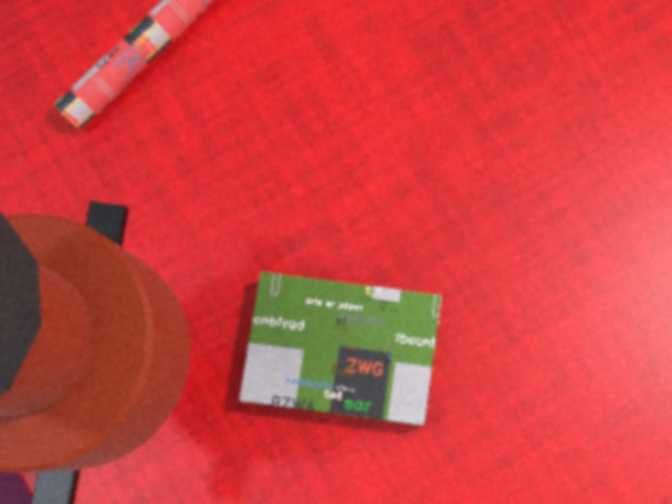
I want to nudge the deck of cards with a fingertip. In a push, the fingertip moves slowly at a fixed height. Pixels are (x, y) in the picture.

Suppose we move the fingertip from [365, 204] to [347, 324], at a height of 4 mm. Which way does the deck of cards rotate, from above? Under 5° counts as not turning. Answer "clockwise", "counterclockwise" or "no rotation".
no rotation
